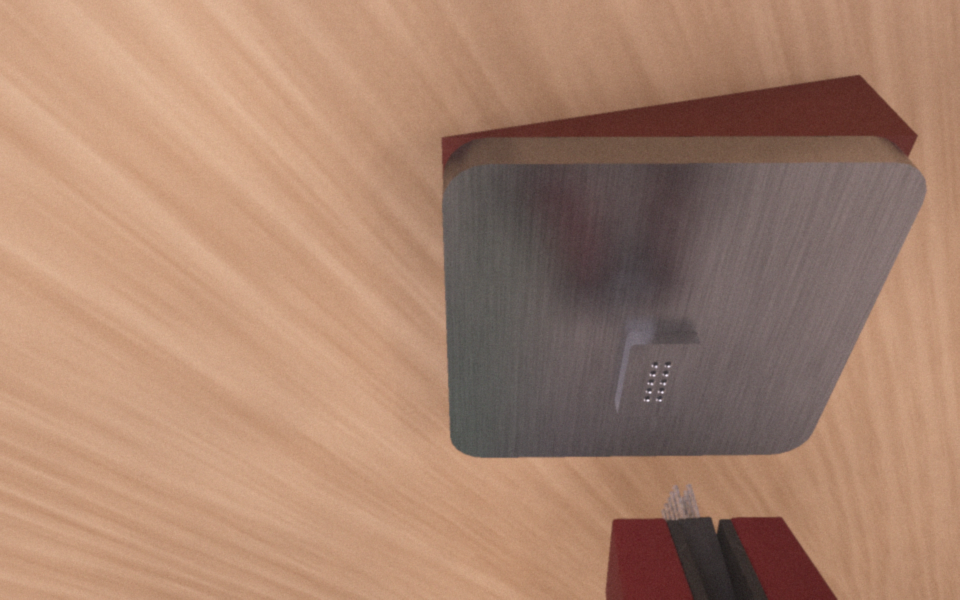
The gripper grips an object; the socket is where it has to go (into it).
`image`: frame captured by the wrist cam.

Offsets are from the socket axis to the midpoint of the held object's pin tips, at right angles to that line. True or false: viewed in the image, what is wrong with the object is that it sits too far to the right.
False

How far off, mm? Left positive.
2 mm

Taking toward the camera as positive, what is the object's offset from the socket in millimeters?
-7 mm

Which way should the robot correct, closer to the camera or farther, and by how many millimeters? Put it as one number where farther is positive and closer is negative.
-7 mm

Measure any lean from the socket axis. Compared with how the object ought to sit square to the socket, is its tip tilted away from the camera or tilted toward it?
Toward it
